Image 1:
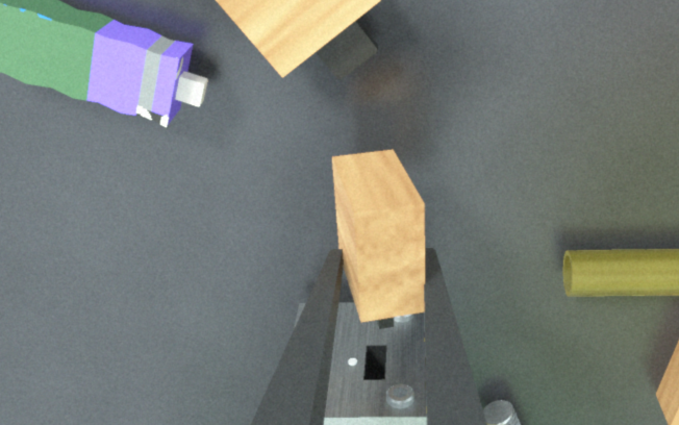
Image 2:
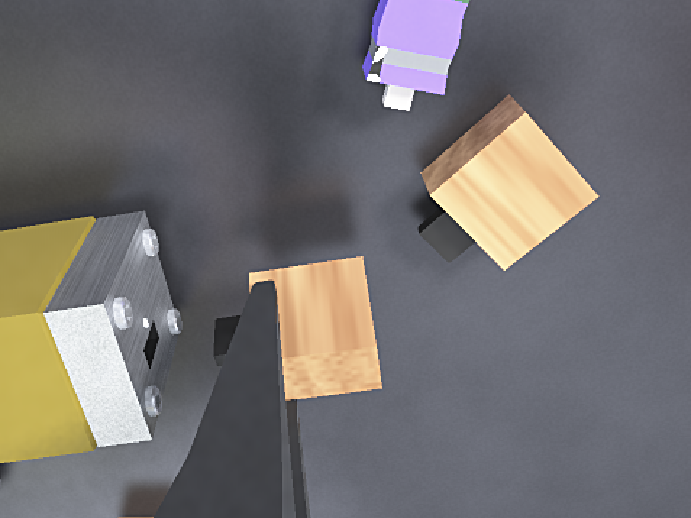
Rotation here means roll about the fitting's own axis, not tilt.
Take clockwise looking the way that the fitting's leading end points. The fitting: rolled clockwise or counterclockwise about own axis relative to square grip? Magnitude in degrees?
Counterclockwise, 14°
